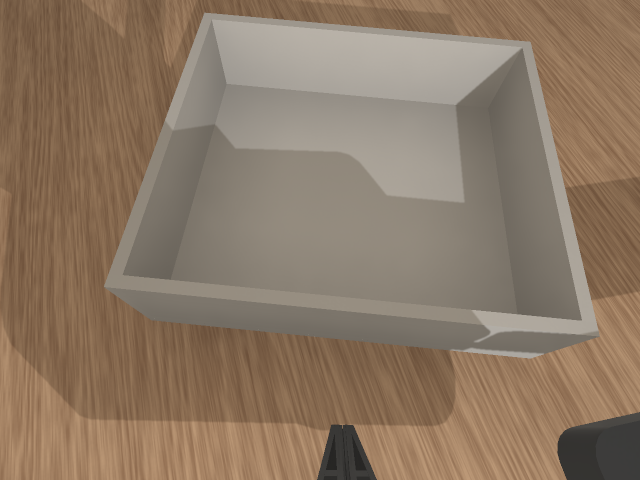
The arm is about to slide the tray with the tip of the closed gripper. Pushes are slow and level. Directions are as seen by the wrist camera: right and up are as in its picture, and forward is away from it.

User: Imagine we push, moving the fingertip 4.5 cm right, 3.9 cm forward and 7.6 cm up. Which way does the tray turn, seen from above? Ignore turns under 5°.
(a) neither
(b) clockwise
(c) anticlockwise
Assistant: c
